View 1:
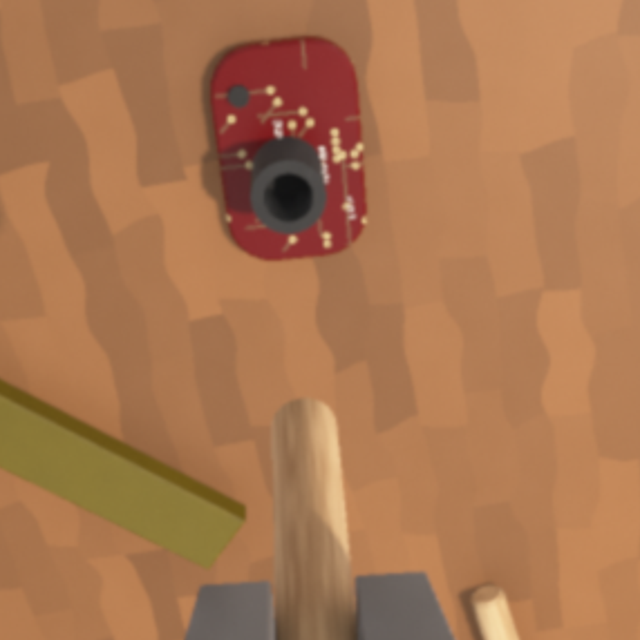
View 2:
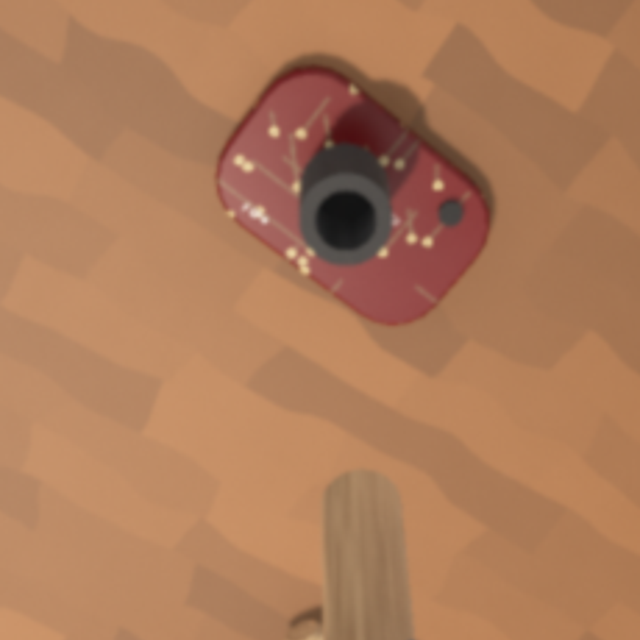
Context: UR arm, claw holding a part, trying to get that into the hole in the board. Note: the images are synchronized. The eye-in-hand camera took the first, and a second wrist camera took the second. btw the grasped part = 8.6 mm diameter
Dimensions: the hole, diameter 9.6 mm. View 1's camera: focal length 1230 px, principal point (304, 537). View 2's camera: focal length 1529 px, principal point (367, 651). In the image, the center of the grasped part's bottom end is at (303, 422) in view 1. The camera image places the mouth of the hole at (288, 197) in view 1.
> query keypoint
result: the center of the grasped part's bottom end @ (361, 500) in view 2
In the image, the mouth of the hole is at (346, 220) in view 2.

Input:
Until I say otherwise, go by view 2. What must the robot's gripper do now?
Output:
It's lined up and straight, so guide it straight in.
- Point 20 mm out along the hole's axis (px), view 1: (291, 237)
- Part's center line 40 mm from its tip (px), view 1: (314, 609)
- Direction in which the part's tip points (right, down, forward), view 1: [-0.03, -0.58, 0.82]
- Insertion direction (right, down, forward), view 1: [-0.03, -0.58, 0.82]
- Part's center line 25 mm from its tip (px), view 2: (368, 632)
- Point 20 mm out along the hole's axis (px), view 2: (348, 269)
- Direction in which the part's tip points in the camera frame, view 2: [-0.03, -0.58, 0.82]
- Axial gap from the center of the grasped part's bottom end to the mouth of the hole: 85.7 mm
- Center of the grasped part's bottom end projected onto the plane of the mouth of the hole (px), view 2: (344, 221)
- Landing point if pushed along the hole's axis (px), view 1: (289, 197)
